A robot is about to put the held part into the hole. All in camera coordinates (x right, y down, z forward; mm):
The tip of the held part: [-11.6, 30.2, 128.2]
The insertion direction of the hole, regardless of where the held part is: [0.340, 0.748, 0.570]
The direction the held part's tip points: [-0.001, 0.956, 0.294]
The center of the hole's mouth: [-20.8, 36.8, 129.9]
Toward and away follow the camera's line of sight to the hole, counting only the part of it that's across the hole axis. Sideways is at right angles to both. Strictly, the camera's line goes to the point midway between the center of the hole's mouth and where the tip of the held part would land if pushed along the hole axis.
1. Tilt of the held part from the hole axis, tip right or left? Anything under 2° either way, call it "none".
left

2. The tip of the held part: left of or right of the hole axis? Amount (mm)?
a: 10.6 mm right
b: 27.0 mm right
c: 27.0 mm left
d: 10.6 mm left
a

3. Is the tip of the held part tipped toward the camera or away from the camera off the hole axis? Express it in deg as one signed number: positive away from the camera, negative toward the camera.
-8
